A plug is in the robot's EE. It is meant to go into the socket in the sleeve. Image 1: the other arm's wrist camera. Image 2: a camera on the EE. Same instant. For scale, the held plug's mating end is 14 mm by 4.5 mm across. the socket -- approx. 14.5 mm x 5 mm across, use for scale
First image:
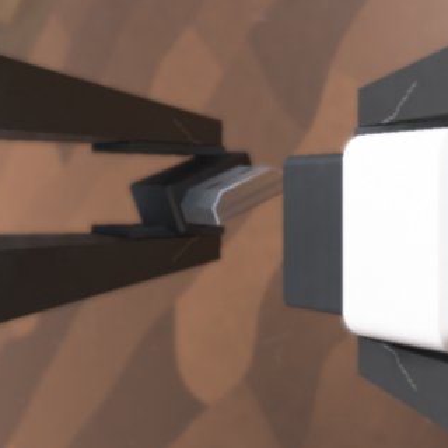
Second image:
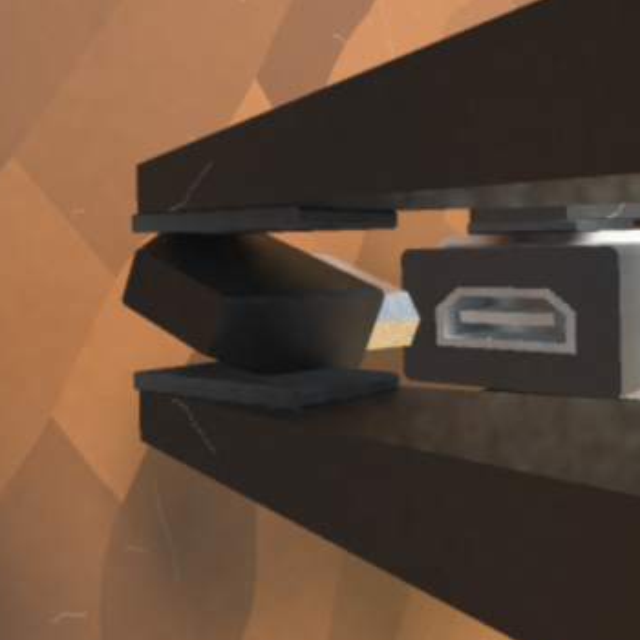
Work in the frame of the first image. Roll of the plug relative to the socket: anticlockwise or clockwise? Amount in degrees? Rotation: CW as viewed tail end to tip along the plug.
Clockwise, 22.2°
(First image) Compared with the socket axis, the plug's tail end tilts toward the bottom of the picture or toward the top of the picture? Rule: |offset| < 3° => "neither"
neither
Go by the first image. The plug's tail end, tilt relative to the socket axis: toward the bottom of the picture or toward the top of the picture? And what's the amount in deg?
Up, 2.1°
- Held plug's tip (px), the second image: [359, 293]
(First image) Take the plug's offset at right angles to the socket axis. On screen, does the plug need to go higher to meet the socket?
No
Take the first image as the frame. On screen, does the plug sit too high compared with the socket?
Yes
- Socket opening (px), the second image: [502, 318]
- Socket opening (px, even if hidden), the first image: [368, 228]
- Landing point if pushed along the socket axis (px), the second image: [484, 281]
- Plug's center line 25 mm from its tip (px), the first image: [165, 187]
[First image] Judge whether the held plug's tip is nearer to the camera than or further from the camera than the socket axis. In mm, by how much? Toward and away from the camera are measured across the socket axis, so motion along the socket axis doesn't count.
Further, 1.9 mm
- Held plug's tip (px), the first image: [251, 192]
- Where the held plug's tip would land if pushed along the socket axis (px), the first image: [379, 192]
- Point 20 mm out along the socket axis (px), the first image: [266, 223]
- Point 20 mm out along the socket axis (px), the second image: [412, 333]
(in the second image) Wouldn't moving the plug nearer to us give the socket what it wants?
Yes
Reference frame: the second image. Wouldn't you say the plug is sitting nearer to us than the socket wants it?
No
